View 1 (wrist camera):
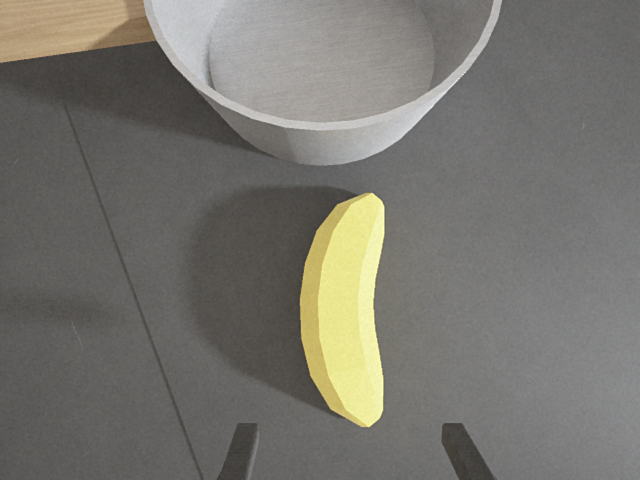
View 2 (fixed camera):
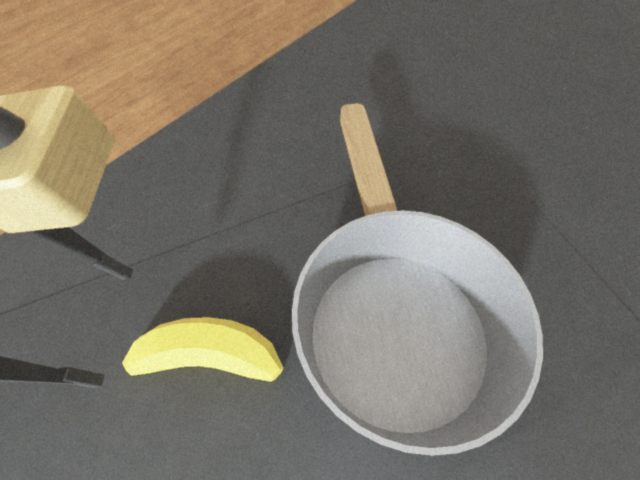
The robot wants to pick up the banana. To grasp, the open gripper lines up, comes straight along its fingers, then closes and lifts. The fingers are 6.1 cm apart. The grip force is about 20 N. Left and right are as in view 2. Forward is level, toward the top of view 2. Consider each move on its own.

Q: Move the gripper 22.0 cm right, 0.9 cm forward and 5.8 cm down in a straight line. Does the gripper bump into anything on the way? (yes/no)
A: yes

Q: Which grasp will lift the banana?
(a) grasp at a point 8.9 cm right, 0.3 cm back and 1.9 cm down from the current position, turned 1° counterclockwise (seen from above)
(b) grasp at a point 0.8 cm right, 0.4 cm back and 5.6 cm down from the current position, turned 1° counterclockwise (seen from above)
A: (b)

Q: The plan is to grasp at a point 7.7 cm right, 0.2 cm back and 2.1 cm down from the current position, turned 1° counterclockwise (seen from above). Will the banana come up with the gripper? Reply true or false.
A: false

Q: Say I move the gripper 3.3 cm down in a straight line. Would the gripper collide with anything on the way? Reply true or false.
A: false

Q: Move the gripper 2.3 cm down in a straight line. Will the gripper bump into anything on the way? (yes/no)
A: no

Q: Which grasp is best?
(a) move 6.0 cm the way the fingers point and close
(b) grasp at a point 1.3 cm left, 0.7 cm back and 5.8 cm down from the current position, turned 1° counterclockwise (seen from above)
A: (a)
